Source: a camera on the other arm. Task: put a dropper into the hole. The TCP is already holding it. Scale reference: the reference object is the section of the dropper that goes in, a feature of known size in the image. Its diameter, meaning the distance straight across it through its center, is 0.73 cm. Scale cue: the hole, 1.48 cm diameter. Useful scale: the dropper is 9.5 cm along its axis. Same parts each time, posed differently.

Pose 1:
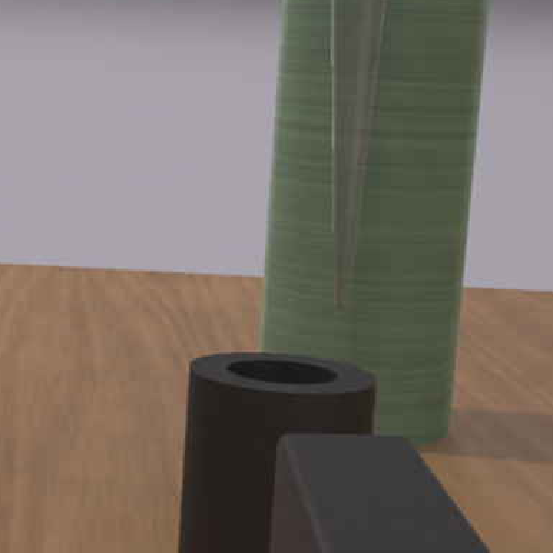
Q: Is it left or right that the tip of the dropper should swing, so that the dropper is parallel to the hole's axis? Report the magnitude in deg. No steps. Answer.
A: left, 1°

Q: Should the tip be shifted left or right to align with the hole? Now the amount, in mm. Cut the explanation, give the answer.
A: left, 6 mm

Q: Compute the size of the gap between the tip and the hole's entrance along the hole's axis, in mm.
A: 14 mm

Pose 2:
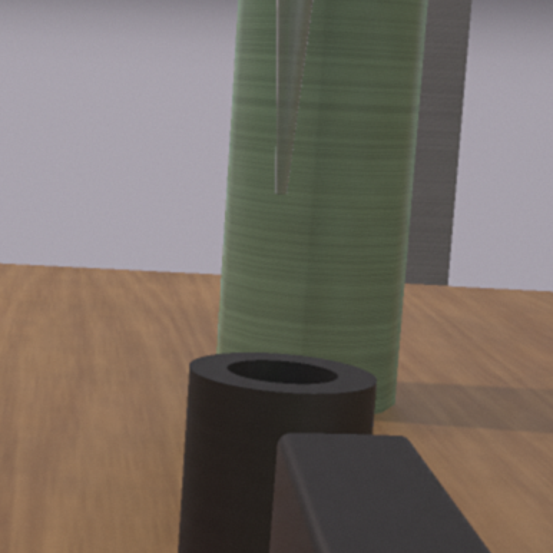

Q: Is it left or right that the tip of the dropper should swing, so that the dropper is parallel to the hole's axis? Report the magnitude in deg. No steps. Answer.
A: 0°

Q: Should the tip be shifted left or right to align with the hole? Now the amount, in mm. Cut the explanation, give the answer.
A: right, 2 mm

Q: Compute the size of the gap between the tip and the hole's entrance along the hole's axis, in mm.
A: 23 mm

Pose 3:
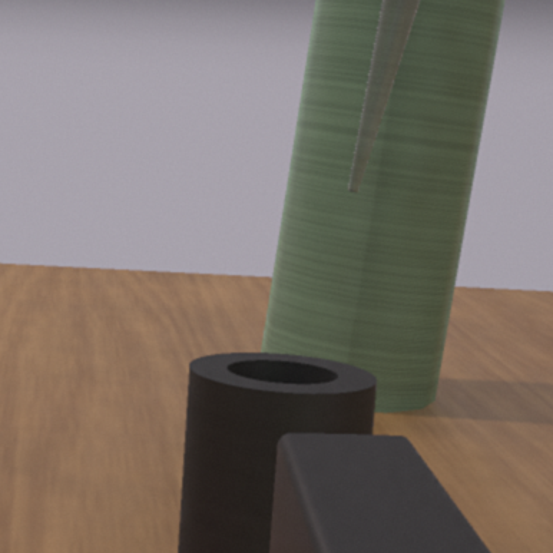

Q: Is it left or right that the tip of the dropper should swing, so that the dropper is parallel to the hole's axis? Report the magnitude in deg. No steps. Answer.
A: right, 10°

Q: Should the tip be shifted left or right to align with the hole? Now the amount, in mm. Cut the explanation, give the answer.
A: left, 8 mm

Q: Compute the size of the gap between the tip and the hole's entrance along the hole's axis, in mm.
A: 22 mm

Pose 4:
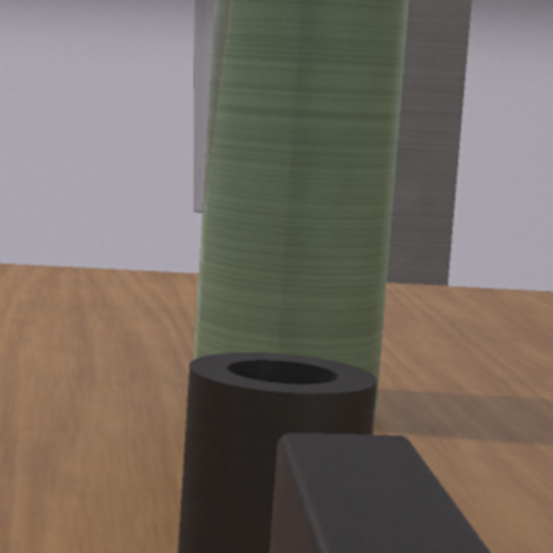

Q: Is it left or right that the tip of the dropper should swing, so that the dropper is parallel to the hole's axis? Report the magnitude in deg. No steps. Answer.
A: 0°

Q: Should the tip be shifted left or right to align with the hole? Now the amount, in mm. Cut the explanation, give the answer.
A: right, 12 mm

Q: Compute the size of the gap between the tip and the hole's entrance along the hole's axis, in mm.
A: 21 mm

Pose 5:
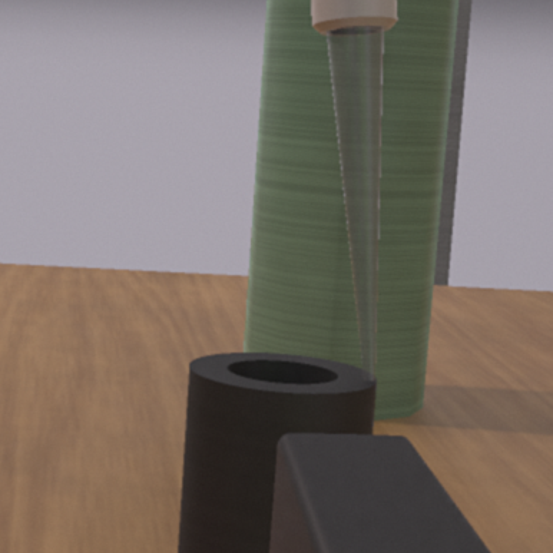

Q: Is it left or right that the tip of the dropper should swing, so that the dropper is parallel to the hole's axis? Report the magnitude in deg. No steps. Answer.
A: left, 6°

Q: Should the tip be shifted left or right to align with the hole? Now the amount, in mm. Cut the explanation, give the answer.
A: left, 11 mm

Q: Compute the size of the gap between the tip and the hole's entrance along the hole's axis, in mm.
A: 0 mm

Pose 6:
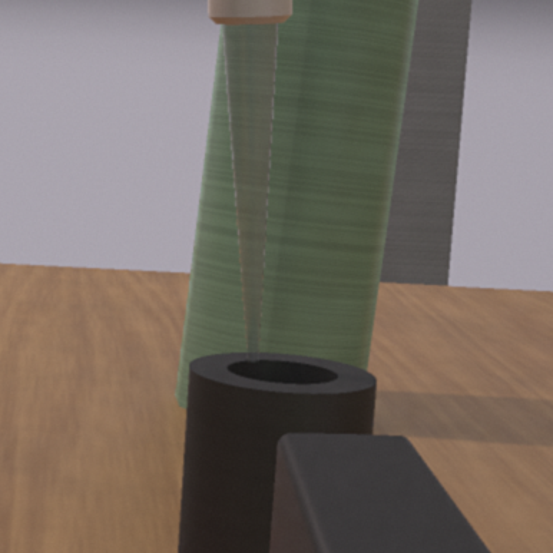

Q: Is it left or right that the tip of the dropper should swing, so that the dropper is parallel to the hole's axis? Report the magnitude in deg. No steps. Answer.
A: left, 4°

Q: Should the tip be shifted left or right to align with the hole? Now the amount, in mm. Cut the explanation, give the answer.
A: right, 4 mm

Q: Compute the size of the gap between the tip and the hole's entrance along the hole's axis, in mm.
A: 0 mm

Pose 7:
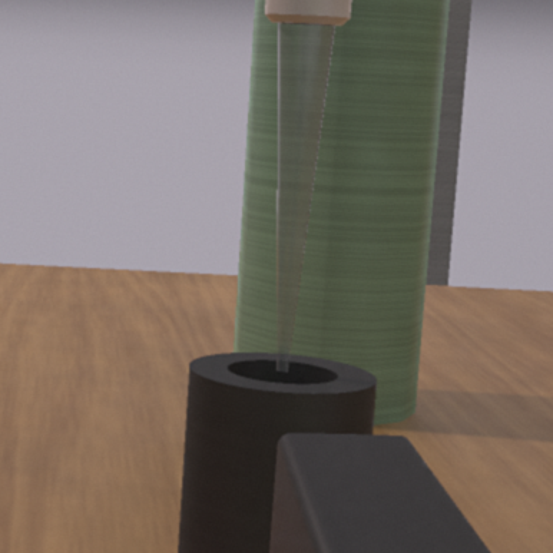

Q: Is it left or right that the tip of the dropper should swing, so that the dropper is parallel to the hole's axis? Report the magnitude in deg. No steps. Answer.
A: 0°

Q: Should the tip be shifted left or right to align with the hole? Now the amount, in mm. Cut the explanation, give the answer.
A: 0 mm

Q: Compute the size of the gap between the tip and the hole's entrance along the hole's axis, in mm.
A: 0 mm

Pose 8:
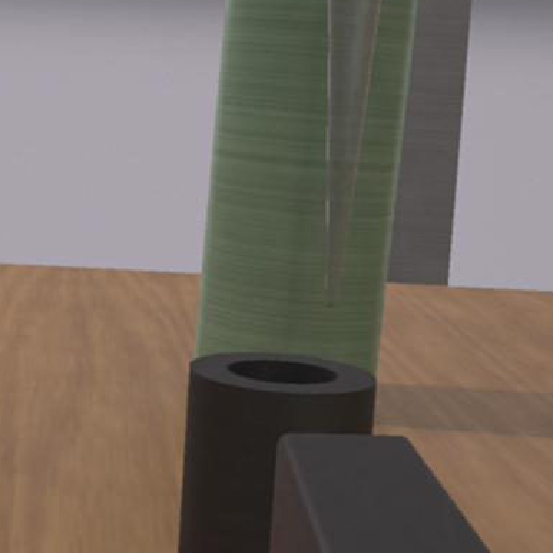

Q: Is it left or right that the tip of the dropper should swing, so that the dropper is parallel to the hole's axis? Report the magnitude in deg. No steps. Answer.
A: 0°

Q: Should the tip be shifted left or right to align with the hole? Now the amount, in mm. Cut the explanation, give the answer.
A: left, 6 mm

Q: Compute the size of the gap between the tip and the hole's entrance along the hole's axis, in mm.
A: 9 mm
